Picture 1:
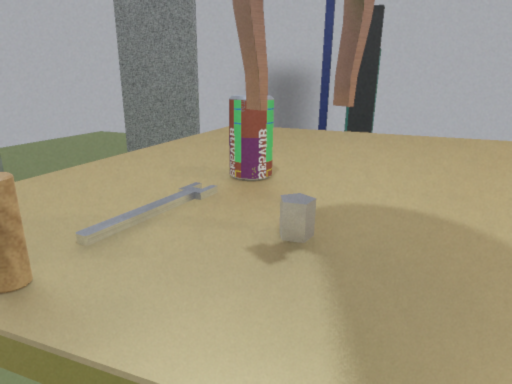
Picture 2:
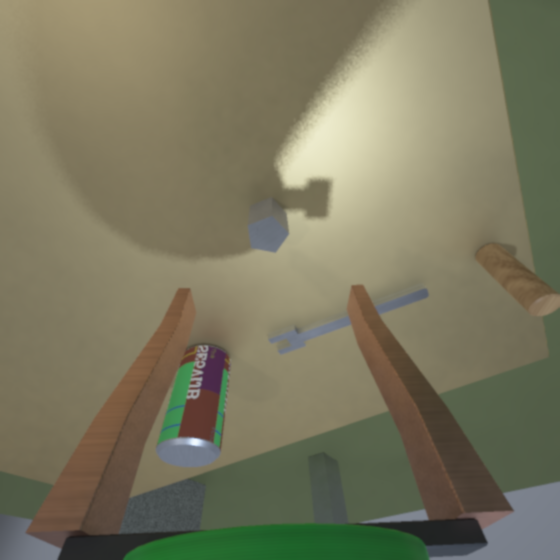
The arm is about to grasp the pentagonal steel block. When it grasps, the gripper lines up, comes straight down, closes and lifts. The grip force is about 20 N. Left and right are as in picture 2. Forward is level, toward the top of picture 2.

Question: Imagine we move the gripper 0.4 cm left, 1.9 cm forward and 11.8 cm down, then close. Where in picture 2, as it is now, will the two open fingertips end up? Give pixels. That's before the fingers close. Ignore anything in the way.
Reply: (212, 191) and (316, 190)

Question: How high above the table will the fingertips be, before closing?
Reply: 0.3 cm

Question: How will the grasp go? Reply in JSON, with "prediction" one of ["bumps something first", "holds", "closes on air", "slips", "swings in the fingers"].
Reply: {"prediction": "slips"}
